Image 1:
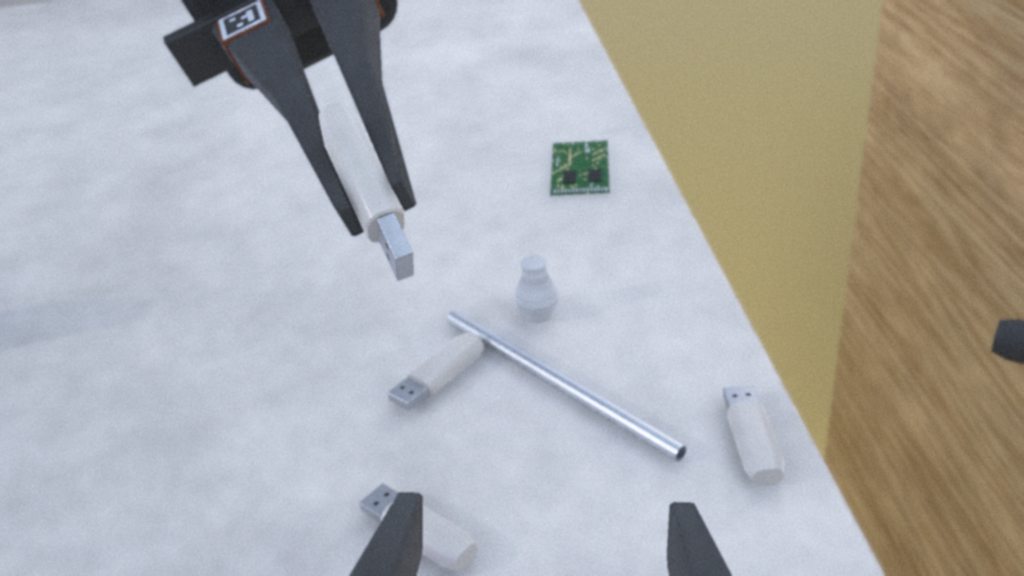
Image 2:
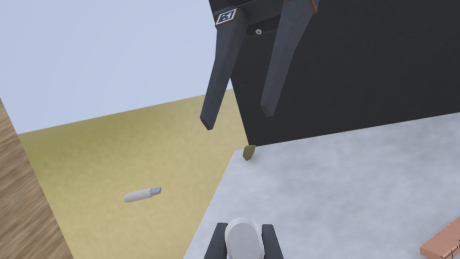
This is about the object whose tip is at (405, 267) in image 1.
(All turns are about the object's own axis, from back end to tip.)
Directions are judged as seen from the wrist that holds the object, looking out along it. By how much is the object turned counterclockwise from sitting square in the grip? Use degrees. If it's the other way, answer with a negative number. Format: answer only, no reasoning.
14

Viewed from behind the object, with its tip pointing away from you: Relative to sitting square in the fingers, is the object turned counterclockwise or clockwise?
counterclockwise

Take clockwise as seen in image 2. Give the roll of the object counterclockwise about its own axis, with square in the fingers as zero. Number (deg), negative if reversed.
14

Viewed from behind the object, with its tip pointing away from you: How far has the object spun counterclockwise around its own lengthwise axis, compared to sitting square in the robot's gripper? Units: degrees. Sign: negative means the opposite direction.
14
